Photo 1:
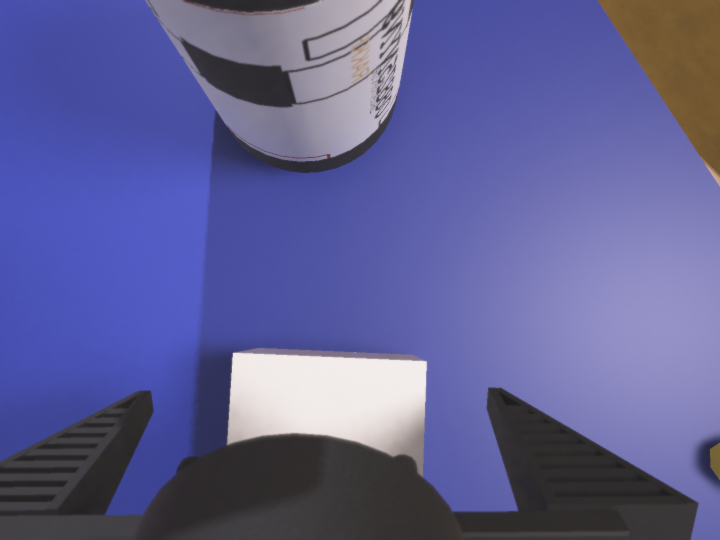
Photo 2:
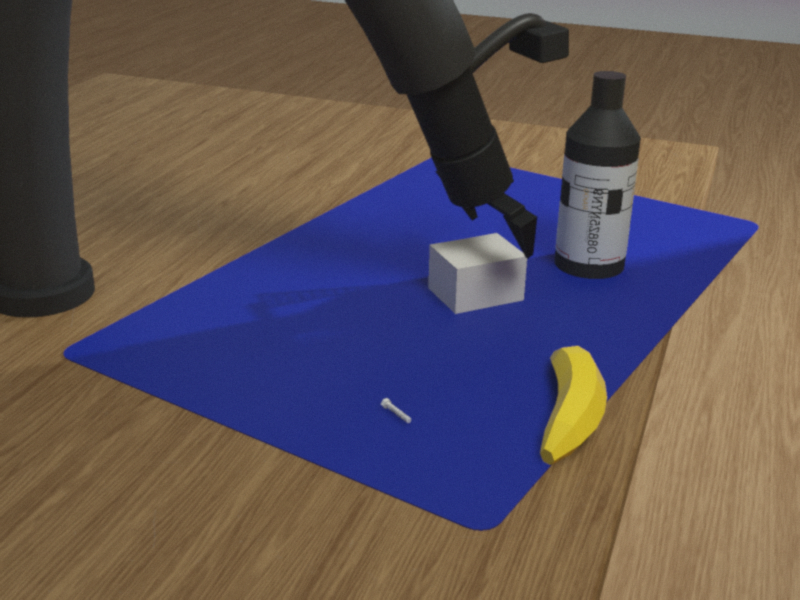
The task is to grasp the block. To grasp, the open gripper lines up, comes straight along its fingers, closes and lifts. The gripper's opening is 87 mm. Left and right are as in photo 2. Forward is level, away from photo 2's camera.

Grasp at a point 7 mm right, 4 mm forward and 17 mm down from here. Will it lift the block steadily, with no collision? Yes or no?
Yes
